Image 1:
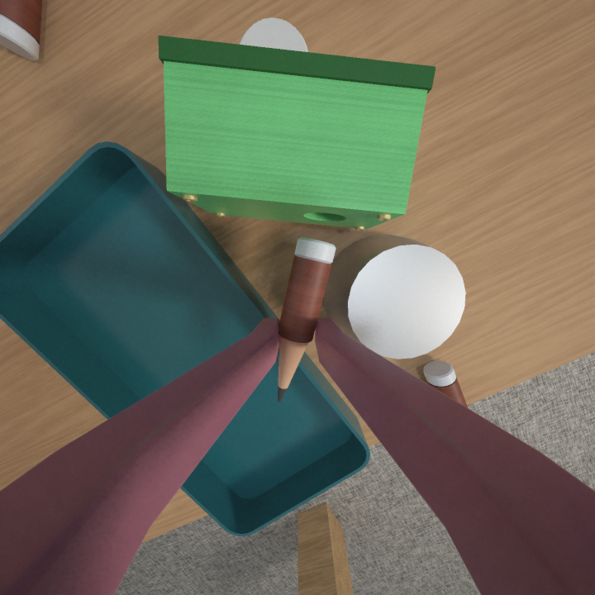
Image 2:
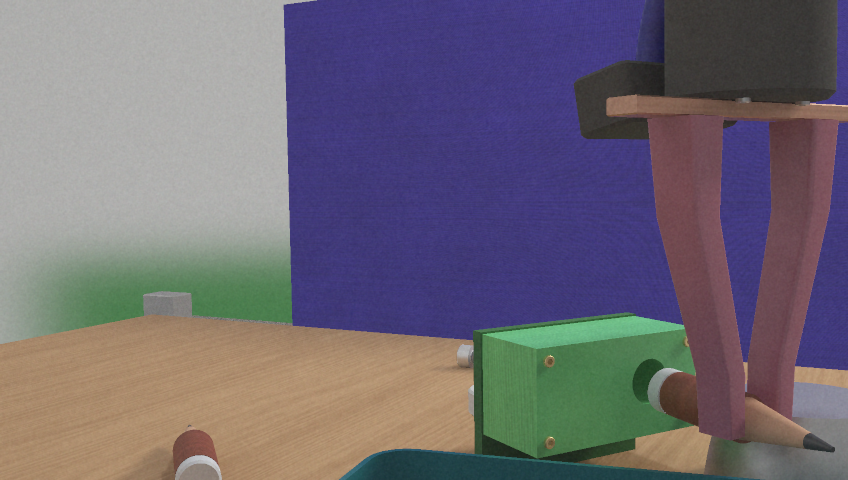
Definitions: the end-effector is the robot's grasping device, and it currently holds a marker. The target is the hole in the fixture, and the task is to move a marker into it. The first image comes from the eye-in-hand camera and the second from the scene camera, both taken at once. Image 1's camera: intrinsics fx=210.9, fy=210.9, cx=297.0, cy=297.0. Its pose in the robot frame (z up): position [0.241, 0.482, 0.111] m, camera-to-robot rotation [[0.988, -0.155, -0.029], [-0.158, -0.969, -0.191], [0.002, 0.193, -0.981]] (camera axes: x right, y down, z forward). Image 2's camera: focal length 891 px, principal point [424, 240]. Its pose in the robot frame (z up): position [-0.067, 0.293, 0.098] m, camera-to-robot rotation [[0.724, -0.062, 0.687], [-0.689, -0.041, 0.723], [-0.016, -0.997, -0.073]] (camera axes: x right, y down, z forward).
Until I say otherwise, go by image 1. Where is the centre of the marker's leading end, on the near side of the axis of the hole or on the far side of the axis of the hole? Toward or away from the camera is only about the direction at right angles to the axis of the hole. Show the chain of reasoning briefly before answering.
Image 1: leading end at [317, 241], hole at [324, 217]
Image 2: leading end at [664, 389], hole at [649, 381]
Let g be the gap along the axis, d the offset away from image 1's camera, and s the offset to the right in image 1
s ≈ -2.1 mm
In image 1 it looks 10.9 mm out along the axis: 0.98 g + 0.18 d = 10.9
In image 2 it looks 1.6 mm across the axis (down is positive): 0.91 d - 0.41 s = 1.6
Solving: g = 11.0 mm, d = 0.8 mm
=> Far side

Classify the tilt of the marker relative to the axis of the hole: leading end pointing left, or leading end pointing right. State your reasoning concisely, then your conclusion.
Leading end at [317, 241]
50 mm back along its center line: [293, 339]
If it were straight, that would be at [306, 341]
The difference has a component of 12.9 px left
At about 1.95 px/mm, that's 12.9 / 1.95 = 6.6 mm
Its rear end leans asin(6.6 / 50) = 8° that way, so its leading end points right
=> Right
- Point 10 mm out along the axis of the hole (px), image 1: [322, 240]
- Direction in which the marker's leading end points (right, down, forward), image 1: [0.22, -0.96, -0.19]
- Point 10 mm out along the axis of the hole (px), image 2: [666, 386]
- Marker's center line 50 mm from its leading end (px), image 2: [751, 420]
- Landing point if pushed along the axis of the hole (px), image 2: [646, 384]
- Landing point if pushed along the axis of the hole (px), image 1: [319, 217]
